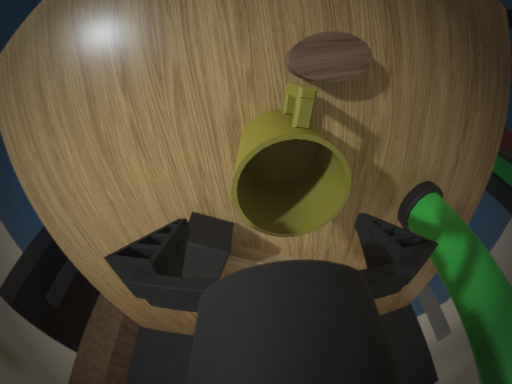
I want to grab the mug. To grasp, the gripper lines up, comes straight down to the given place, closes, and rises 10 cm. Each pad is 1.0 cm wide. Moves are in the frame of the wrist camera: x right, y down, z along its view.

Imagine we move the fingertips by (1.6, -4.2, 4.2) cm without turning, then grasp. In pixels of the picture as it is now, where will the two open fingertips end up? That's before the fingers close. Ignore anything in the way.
(225, 163) and (348, 162)

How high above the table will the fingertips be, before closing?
5.7 cm

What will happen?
It's held firmly, and lifts cleanly.
